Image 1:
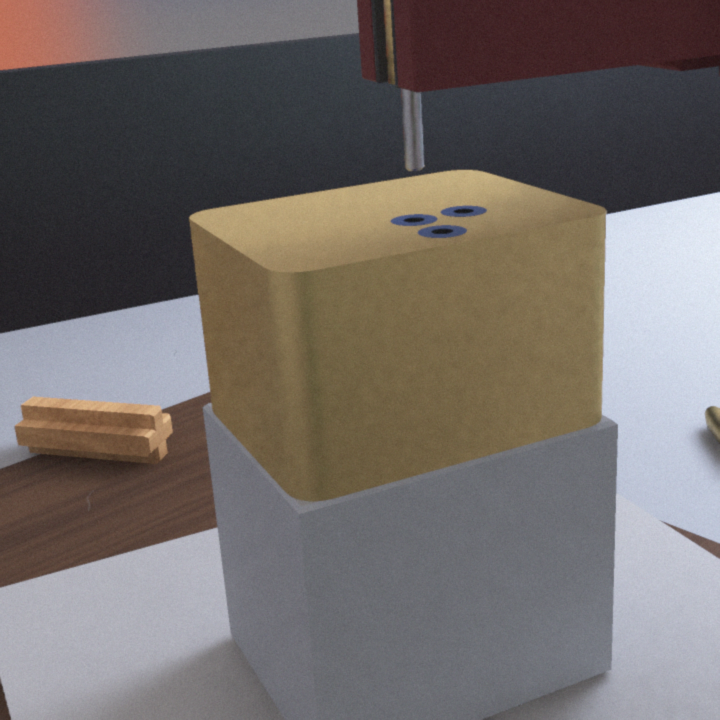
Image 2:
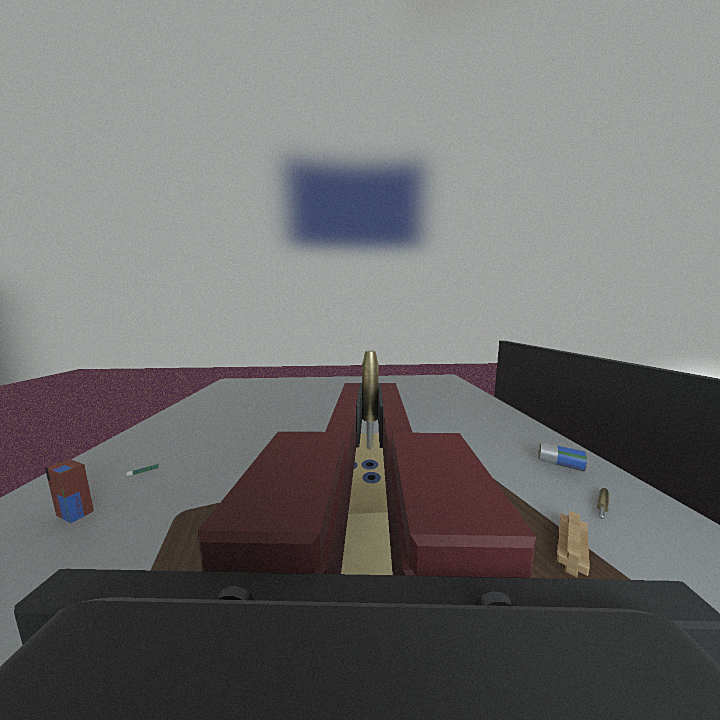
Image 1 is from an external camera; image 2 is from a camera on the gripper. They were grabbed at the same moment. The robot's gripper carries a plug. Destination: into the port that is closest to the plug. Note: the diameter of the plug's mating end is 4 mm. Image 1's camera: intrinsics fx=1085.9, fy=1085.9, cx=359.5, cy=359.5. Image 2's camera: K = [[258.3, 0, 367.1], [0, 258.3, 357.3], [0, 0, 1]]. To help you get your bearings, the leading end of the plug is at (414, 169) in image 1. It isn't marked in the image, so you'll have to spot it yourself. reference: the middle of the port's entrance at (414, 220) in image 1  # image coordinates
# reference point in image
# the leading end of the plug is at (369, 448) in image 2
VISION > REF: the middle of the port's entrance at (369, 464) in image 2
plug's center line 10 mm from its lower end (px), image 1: (412, 121)
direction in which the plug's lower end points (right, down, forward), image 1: [0.07, 0.93, 0.36]
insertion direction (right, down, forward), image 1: [0.06, 0.93, 0.36]
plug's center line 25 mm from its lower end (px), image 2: (370, 406)
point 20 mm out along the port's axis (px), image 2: (370, 432)
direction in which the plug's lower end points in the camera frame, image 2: [0.00, 0.99, 0.16]
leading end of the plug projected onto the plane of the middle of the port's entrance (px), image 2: (369, 465)
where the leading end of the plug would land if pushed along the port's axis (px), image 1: (417, 219)

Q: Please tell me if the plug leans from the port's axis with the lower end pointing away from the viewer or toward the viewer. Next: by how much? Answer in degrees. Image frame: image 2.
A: 1° toward

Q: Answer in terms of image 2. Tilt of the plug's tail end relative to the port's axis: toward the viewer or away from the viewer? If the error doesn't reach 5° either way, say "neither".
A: neither

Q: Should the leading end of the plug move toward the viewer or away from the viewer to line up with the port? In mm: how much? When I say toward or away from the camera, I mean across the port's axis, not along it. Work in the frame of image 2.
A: 1 mm away
